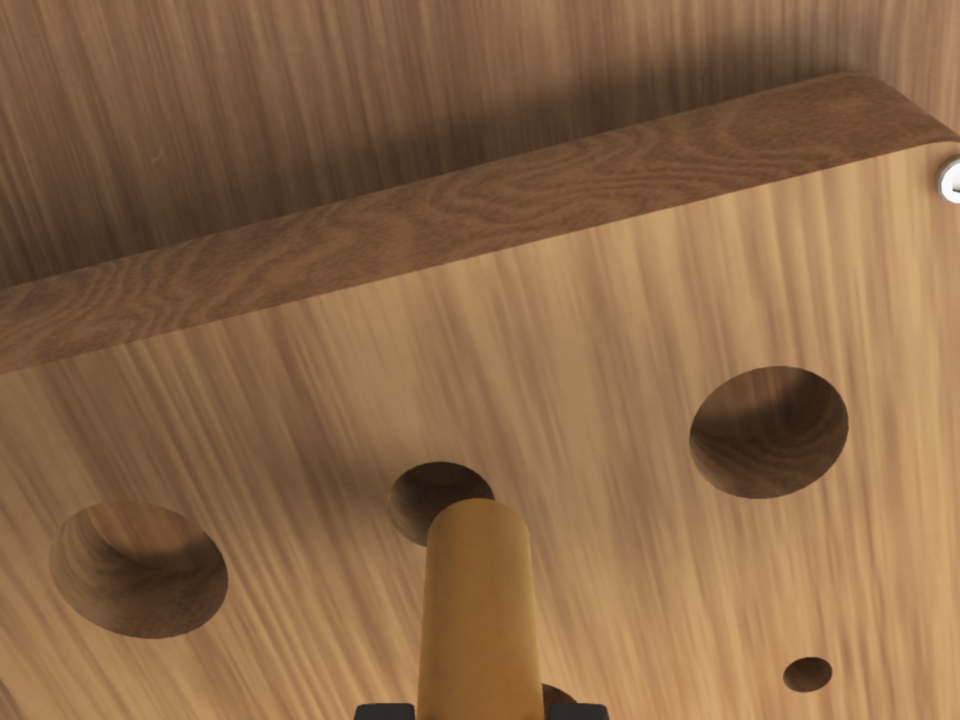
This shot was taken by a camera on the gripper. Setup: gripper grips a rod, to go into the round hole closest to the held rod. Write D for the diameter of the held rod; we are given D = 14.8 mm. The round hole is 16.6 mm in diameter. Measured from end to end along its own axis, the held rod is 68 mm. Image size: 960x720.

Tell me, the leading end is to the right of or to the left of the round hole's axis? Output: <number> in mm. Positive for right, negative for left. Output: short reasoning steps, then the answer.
Leading end at (478, 532), round hole at (441, 506)
Gap along the axis ≈ 6.6 mm
Pushed straight in, it lands at (478, 505)
Its miss has a component of 37.0 px right
Scale that way ≈ 6.55 px/mm
Offset = 37.0 / 6.55 = 5.6 mm
=> 5.6

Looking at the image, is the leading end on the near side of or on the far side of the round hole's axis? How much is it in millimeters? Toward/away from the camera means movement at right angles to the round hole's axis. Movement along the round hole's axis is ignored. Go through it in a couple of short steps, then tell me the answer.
Leading end at (478, 532), round hole at (441, 506)
Gap along the axis ≈ 6.6 mm
Pushed straight in, it lands at (478, 505)
Its miss has a component of 1.9 px to the near side
Scale that way ≈ 5.28 px/mm
Offset = 1.9 / 5.28 = 0.4 mm
=> Near side, 0.4 mm

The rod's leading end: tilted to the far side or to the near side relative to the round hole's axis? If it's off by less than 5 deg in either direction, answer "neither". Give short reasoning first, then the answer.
Leading end at (478, 532)
30 mm back along its center line: (479, 680)
If it were straight, that would be at (477, 688)
The difference has a component of 7.6 px to the near side
At about 5.97 px/mm, that's 7.6 / 5.97 = 1.3 mm
Its tail end leans asin(1.3 / 30) = 2° that way, so its leading end points to the far side
=> neither
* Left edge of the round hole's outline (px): (387, 505)
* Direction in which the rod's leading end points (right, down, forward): [-0.01, -0.44, 0.90]
